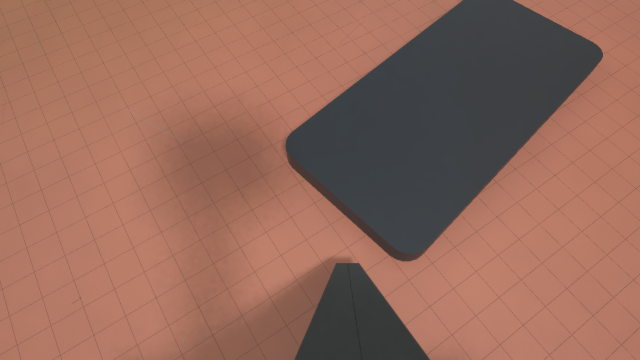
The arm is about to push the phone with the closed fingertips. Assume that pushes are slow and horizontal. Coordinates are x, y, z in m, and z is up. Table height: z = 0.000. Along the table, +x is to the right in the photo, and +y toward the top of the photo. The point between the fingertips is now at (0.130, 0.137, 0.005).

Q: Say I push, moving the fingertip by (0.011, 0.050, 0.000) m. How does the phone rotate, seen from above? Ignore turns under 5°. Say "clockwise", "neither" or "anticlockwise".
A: clockwise

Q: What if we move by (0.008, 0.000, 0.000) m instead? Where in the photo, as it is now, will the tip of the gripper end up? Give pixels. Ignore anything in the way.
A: (366, 269)
